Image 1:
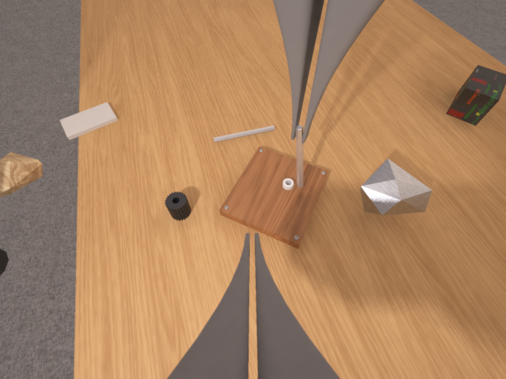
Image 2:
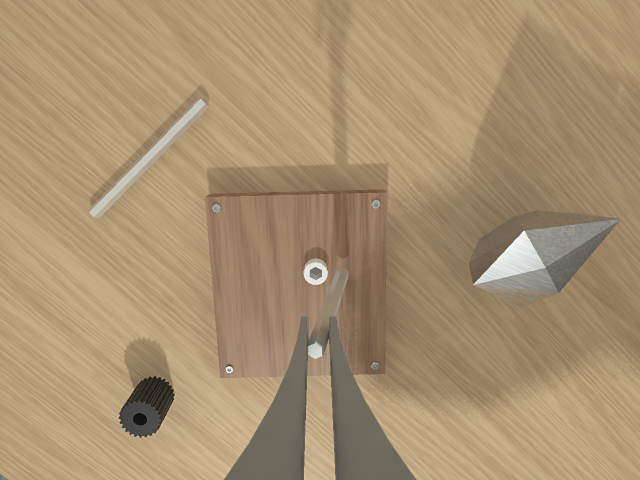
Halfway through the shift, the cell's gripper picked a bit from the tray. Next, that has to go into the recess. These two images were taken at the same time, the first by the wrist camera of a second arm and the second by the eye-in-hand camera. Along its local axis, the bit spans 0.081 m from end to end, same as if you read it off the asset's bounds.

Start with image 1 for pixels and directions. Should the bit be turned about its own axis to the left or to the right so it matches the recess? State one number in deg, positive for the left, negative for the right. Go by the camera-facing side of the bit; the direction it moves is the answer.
-1

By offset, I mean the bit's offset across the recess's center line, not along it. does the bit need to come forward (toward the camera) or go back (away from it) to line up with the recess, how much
back, 2 mm

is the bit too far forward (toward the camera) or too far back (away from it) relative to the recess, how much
too far forward, 2 mm

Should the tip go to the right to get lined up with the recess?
no

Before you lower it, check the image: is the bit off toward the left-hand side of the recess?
No

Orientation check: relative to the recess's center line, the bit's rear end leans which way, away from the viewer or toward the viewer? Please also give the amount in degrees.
1 deg away

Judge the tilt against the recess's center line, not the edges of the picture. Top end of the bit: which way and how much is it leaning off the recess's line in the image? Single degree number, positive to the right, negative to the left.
-9°

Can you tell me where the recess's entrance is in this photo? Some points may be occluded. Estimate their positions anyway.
(288, 182)

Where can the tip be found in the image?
(300, 186)

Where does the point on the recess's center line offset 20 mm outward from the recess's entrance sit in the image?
(290, 171)

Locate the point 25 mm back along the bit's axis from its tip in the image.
(300, 170)

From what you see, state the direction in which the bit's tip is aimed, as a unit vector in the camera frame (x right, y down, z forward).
[0.15, 0.59, 0.79]

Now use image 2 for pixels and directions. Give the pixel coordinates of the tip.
(342, 273)

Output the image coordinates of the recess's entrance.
(315, 273)

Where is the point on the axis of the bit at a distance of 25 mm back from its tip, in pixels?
(336, 291)

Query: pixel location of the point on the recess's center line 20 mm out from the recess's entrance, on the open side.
(315, 287)

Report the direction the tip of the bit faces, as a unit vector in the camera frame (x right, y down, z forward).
[0.16, -0.25, 0.96]

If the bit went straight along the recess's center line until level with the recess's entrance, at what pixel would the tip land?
(342, 272)

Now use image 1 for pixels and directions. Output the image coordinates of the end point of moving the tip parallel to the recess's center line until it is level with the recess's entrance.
(300, 186)
